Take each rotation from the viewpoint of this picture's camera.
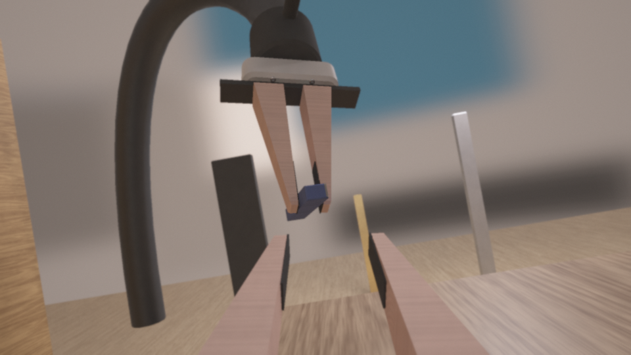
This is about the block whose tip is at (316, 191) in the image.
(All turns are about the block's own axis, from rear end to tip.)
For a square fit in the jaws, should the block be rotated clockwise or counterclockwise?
Clockwise
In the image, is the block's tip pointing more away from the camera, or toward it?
Toward
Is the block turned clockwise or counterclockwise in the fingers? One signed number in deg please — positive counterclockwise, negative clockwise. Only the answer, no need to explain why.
8
